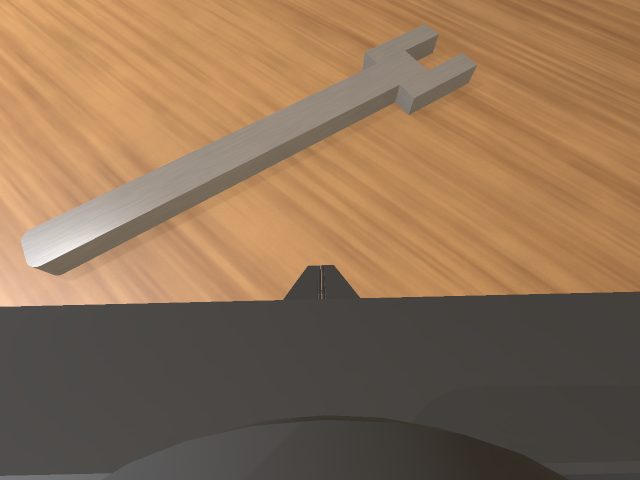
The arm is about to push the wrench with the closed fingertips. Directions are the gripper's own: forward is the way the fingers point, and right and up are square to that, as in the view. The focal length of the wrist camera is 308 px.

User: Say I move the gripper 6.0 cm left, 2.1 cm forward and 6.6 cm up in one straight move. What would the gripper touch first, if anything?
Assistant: Nothing
